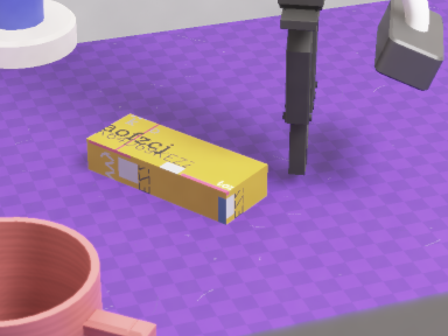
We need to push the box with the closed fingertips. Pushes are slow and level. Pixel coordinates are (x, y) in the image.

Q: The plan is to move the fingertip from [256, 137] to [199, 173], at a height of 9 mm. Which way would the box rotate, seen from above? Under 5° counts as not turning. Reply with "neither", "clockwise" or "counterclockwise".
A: clockwise
